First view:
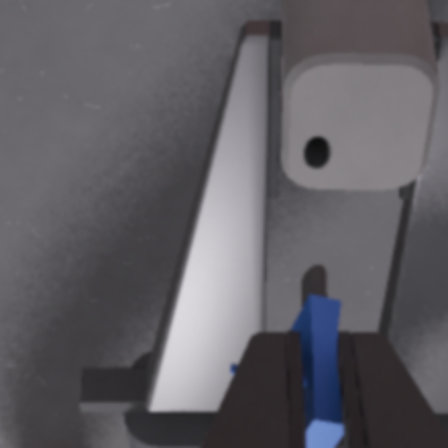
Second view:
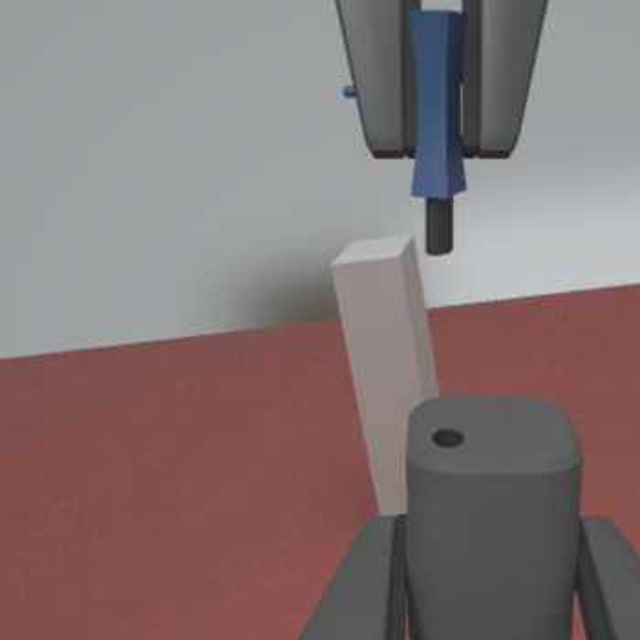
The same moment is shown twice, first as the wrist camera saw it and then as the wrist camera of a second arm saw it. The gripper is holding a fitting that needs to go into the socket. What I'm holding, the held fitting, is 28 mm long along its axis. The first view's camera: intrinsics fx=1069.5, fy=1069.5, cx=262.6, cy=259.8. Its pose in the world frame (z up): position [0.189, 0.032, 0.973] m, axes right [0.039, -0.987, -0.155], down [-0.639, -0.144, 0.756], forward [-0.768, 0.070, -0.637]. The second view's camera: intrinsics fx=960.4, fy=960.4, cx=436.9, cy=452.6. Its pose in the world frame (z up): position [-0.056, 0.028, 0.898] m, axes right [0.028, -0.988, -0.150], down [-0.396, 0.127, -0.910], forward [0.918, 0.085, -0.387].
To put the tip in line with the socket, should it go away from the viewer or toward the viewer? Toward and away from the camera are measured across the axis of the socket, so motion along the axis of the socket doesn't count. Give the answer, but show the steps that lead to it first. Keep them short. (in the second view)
The second view: tip at (439, 251), socket at (448, 437)
The first view: tip at (313, 277), socket at (317, 152)
Let g be the gap along the axis, d the offset away from the second view's camera, and s the offset to the right in the second view
s ≈ -1.3 mm
In the second view it looks 23.8 mm out along the axis: 0.93 g + 0.36 d = 23.8
In the first view it looks 18.2 mm out along the axis: 0.69 g - 0.72 d + 0.06 s = 18.2
Solving: g = 25.8 mm, d = -0.6 mm
Final answer: Away
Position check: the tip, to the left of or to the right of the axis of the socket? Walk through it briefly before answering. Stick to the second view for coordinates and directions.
Tip at (439, 251), socket at (448, 437)
Gap along the axis ≈ 25.8 mm
Pushed straight in, it lands at (439, 439)
Its miss has a component of 9.1 px to the left
Scale that way ≈ 7.24 px/mm
Offset = 9.1 / 7.24 = 1.3 mm
Final answer: Left
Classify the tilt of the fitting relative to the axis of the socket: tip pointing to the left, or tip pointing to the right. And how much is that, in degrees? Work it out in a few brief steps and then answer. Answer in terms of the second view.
Tip at (439, 251)
20 mm back along its center line: (439, 84)
If it were straight, that would be at (439, 84)
The difference has a component of 0.0 px to the left
At about 8.34 px/mm, that's 0.0 / 8.34 = 0.0 mm
Its tail end leans asin(0.0 / 20) = 0° that way
Final answer: 0 degrees
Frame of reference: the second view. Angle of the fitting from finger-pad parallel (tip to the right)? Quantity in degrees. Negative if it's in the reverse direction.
0
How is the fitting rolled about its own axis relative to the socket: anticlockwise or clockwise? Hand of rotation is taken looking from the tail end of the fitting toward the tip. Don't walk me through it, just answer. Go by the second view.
Clockwise
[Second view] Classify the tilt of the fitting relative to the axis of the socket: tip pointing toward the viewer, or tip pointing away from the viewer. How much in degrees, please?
0 degrees
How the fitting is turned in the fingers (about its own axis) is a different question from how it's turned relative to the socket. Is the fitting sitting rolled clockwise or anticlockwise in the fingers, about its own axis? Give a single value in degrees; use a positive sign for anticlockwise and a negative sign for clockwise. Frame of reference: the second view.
-17
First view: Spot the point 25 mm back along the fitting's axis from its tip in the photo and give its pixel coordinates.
(318, 421)
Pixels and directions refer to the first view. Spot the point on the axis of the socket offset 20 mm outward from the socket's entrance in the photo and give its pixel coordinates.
(321, 244)
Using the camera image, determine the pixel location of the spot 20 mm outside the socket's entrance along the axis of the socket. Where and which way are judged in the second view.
(448, 295)
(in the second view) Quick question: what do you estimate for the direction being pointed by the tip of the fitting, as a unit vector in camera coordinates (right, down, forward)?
[0.00, 0.93, 0.38]
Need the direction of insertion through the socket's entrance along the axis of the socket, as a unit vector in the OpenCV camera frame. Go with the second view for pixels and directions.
[0.00, 0.93, 0.38]
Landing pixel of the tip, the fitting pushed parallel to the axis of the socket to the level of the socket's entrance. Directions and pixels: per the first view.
(309, 156)
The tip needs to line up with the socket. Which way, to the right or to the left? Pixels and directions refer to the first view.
Right
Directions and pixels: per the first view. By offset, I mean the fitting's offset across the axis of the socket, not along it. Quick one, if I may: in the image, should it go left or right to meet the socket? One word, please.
right
